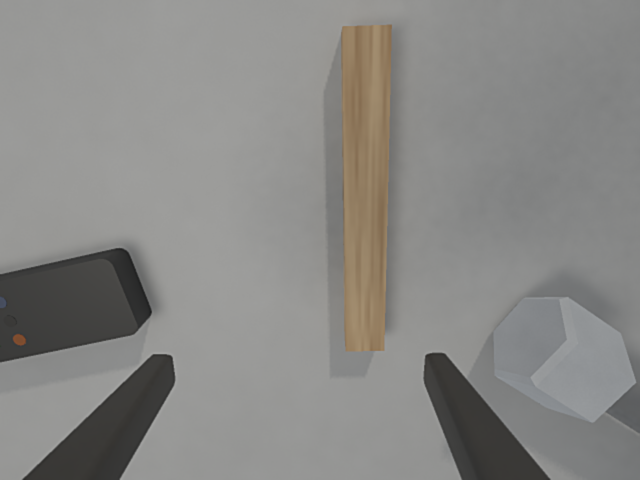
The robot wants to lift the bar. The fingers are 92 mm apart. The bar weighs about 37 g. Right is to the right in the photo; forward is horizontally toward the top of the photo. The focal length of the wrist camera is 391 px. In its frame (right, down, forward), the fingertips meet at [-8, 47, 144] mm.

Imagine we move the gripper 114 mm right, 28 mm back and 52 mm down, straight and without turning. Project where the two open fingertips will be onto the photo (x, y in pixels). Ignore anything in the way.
[438, 355] and [619, 355]

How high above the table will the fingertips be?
37 mm

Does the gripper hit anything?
Yes

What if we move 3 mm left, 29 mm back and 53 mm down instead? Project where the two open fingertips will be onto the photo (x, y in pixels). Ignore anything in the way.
[212, 353] and [388, 353]

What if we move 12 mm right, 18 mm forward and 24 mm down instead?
[219, 295] and [442, 294]
